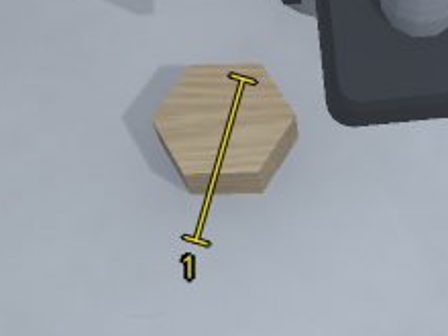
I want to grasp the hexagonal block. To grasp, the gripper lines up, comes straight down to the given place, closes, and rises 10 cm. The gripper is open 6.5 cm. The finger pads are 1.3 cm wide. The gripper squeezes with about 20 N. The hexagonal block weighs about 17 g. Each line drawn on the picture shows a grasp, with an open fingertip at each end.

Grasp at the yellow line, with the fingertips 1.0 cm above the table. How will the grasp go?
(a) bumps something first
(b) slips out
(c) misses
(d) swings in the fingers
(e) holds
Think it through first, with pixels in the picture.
Open fingertips: (196, 240) and (242, 78)
Way in: a finger hits the hexagonal block at (224, 66).
Answer: a
